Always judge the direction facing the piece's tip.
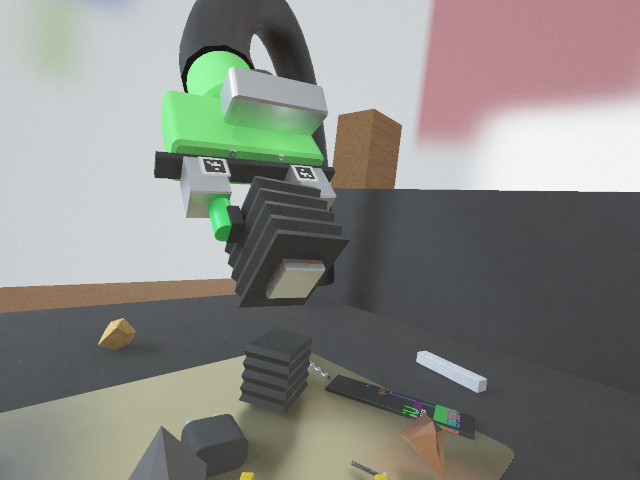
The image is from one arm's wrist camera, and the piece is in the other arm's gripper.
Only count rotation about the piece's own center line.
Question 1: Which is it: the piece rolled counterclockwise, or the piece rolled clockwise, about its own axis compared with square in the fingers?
Clockwise
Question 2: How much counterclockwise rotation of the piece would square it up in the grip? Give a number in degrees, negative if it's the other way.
7
